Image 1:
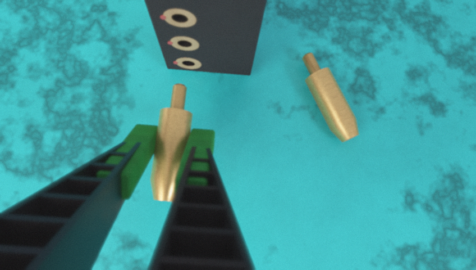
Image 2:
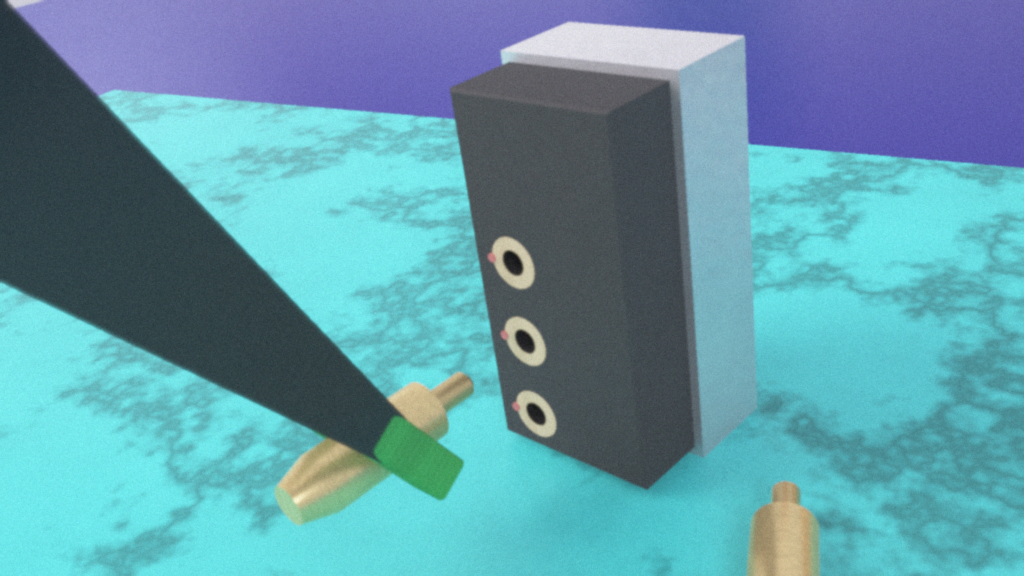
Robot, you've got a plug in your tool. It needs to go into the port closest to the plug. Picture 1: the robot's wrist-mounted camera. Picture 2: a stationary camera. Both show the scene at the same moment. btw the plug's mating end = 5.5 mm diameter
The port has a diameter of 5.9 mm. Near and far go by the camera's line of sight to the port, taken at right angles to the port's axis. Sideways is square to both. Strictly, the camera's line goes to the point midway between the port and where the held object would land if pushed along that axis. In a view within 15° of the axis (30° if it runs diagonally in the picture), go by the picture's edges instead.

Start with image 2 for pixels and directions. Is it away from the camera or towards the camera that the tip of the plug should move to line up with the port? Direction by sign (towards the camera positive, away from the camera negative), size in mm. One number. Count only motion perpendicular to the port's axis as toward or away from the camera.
0.1

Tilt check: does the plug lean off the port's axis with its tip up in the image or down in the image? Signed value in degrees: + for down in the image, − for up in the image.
0

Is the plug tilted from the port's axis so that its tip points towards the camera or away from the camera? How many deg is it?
2 deg towards

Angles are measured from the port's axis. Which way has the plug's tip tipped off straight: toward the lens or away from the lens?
Toward the lens, by 2°.

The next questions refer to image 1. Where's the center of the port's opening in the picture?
x=184, y=43

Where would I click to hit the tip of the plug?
x=180, y=85

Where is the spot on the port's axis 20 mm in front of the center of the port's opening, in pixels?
x=179, y=91

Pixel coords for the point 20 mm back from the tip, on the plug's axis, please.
x=173, y=135

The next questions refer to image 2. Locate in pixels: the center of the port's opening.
x=525, y=341

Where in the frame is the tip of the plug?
x=467, y=381

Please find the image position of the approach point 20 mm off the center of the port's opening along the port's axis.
x=458, y=387

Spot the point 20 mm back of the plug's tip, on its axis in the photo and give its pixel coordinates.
x=392, y=434

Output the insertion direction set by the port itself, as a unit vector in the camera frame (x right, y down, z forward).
[0.67, -0.42, 0.61]

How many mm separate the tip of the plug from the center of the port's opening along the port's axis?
17.6 mm

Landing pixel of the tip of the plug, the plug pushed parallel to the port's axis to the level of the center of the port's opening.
x=525, y=342

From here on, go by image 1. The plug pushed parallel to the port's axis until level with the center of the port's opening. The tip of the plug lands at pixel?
x=184, y=43
